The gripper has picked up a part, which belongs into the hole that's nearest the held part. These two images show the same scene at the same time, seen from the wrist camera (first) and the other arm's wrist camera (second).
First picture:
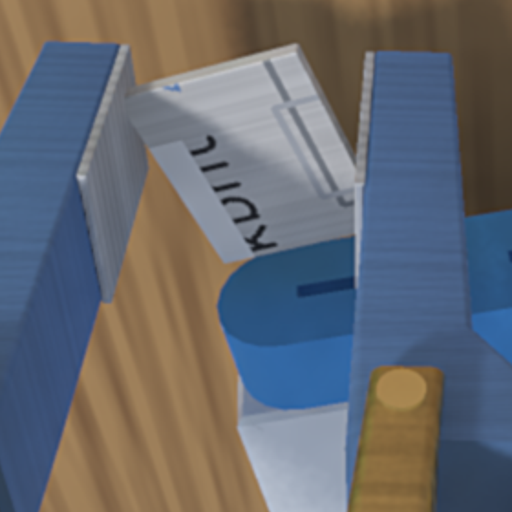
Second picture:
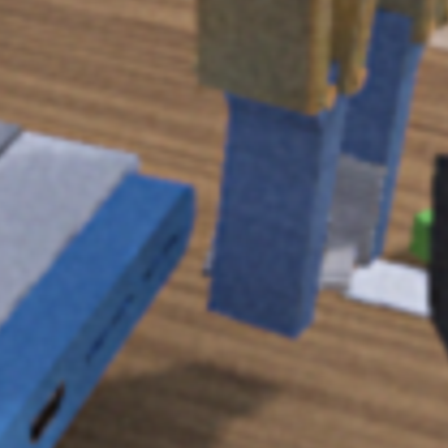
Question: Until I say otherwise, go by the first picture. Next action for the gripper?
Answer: Tilt the part's back end 10.7° right, pivoting on its leading end. Turn it 6.2° counterclockwise, as seen from its back end. Shift the part 0.91 cm right and 0.28 cm to the near side. Then guide it straight in.
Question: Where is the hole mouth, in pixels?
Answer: [381, 277]
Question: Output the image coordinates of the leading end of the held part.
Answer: [304, 240]
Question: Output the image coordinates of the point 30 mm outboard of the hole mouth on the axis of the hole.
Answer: [343, 116]
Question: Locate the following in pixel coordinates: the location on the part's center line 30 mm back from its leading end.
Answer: [213, 83]
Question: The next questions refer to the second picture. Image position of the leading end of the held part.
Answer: [209, 249]
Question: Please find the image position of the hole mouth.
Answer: [160, 256]
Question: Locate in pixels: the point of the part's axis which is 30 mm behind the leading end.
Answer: [344, 263]
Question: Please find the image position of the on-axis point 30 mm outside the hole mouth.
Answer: [293, 285]
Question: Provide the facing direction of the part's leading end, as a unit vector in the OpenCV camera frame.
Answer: [-0.99, -0.10, 0.10]
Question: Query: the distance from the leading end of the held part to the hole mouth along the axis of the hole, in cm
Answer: 0.82 cm
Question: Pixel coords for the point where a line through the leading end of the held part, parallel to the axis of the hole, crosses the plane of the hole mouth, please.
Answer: [175, 242]
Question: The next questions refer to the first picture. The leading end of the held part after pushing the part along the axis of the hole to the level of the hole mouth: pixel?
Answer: [316, 280]
